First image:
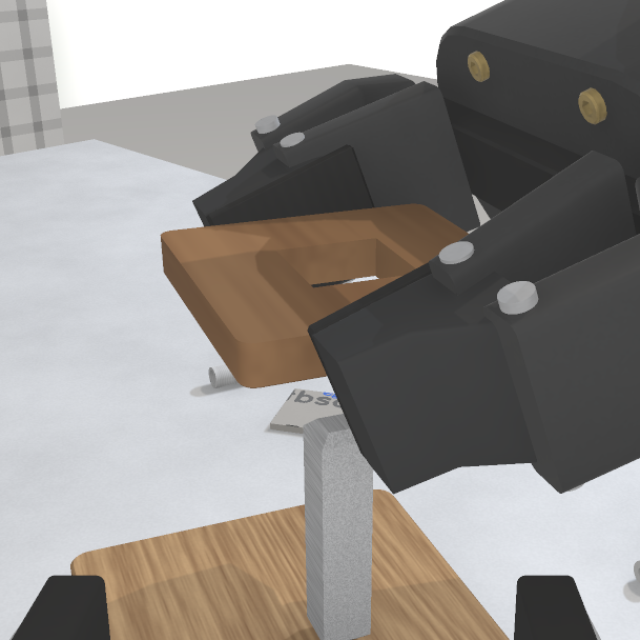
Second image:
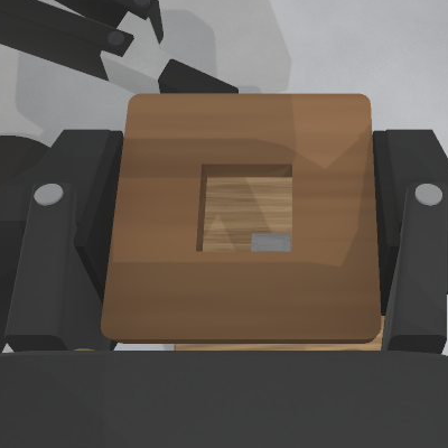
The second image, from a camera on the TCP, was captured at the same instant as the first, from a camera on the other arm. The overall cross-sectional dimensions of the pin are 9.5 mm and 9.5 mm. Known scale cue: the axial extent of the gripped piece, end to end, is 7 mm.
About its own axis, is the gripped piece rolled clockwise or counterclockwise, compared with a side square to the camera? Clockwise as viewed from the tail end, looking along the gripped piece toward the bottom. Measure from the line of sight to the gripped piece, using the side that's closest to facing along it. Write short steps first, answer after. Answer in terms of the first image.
Across its bottom, its midline runs from [196, 322] to [481, 281]
Square to the camera, that would run from [193, 300] to [499, 302]
So it's rolled about 22° counterclockwise
So: counterclockwise

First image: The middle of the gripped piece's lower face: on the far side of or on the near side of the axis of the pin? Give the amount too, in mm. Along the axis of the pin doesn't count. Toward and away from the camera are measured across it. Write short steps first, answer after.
The first image: bottom at [346, 301], pin at [338, 422]
The second image: bottom at [248, 218], pin at [270, 250]
Let g be the gap along the axis, d the offset away from the first image's camera, and s the offset to the right in the first image
s ≈ 1.4 mm
In the first image it looks 19.4 mm out along the axis: 0.88 g + 0.48 d = 19.4
In the second image it looks -3.3 mm across the axis (right is positive): 0.85 d - 0.53 s = -3.3
Solving: g = 23.7 mm, d = -3.0 mm
So: 3.0 mm to the near side

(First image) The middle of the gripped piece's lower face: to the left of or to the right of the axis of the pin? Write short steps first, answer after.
Bottom at [346, 301], pin at [338, 422]
Gap along the axis ≈ 23.8 mm
Pushed straight on, it lands at [346, 430]
Its miss has a component of 8.3 px right
Scale that way ≈ 5.81 px/mm
Offset = 8.3 / 5.81 = 1.4 mm
So: right

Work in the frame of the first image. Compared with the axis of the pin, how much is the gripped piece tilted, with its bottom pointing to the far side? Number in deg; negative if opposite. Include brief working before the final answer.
If it were straight, the gripped piece would be seen about 68° from end-on
It's seen about 68° from end-on
Its tail end leans 68 - 68 = 0°
So: 0
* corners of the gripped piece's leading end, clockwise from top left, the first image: [160, 269], [419, 237], [560, 337], [242, 391]
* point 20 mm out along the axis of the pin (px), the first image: [337, 315]
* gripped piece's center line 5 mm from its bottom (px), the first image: [346, 271]
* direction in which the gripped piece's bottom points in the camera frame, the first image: [-0.01, 0.88, 0.47]
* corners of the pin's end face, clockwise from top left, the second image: [259, 238], [282, 238], [282, 261], [258, 261]
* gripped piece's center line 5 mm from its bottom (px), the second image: [246, 209]
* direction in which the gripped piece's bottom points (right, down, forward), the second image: [0.00, 0.36, 0.93]
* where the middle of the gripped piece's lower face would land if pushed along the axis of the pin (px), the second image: [256, 251]
